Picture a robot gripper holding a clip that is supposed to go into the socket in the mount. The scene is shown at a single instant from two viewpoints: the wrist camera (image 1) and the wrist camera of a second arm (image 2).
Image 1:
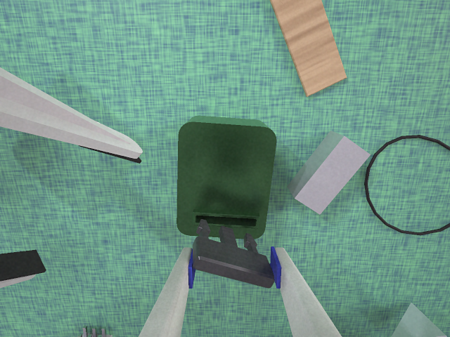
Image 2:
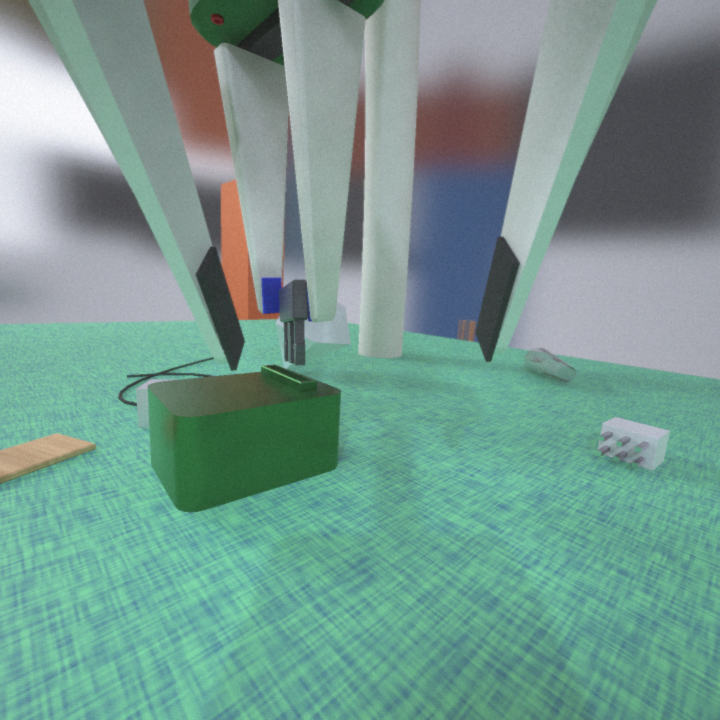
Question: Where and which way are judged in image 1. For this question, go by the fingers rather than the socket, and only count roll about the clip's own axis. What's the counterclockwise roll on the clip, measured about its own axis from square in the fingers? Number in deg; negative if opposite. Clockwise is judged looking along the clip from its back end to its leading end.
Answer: -23.2
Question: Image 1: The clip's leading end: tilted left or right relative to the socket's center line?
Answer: left
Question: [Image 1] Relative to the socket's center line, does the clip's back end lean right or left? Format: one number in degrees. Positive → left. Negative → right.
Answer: -7.2
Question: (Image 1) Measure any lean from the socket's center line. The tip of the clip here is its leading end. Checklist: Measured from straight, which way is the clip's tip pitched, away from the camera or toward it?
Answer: The tip is pitched 1.9° toward the camera.
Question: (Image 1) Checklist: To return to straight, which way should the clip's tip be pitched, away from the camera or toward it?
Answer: The tip should be pitched 1.9° away from the camera.
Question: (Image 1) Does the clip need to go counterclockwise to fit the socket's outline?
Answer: Yes
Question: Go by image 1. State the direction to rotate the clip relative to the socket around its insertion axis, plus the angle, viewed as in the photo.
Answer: counterclockwise, 19.1°
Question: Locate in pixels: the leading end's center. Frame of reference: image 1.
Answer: (225, 229)
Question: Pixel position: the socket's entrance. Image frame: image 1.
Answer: (225, 220)
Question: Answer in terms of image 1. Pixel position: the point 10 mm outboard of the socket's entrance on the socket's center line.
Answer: (226, 229)
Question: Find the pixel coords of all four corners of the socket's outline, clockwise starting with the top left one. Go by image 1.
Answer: (195, 215), (256, 219), (255, 226), (195, 222)
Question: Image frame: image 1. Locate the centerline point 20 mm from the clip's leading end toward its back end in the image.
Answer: (230, 251)
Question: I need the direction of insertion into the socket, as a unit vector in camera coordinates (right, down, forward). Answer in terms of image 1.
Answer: [0.00, -0.29, 0.96]
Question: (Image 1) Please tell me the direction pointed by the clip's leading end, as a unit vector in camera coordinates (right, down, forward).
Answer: [-0.13, -0.32, 0.94]
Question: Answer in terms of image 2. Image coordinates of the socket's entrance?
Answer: (287, 372)
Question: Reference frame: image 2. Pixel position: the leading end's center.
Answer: (294, 363)
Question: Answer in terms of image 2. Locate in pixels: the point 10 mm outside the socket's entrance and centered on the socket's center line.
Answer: (287, 351)
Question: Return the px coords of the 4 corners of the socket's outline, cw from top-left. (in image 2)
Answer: (265, 365), (274, 365), (311, 380), (302, 381)
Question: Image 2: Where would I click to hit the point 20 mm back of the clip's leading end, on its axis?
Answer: (293, 321)
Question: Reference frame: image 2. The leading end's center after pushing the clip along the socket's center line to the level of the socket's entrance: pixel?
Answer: (293, 371)
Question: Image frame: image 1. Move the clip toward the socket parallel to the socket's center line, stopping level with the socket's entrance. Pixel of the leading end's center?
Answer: (225, 226)
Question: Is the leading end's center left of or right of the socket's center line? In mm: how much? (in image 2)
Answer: 3.1 mm right
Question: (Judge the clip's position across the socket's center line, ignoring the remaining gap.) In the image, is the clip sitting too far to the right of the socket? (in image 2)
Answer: Yes
